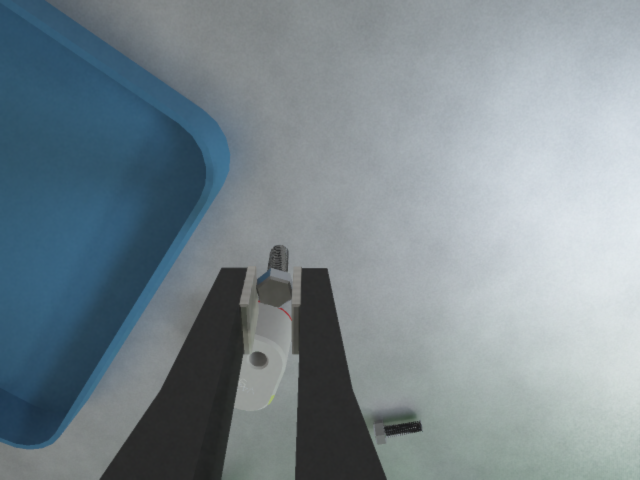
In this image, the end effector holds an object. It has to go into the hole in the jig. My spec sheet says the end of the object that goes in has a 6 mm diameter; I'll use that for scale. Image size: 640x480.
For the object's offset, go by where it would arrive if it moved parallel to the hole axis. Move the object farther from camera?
Yes
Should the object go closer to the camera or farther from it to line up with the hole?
Farther
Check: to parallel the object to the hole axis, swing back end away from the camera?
No
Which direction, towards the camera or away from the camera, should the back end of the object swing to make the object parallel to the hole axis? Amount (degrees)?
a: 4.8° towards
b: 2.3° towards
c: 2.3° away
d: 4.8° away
a
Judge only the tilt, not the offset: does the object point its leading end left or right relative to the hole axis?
Left
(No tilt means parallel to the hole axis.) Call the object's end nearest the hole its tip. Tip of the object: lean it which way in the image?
Right
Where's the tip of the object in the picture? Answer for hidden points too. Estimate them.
[279, 252]
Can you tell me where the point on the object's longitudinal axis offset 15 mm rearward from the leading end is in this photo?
[276, 278]
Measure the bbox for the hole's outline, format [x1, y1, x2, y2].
[248, 352, 266, 367]
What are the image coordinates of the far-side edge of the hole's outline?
[255, 367]
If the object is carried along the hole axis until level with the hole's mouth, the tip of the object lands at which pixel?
[286, 233]
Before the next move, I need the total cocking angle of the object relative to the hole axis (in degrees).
7.7°
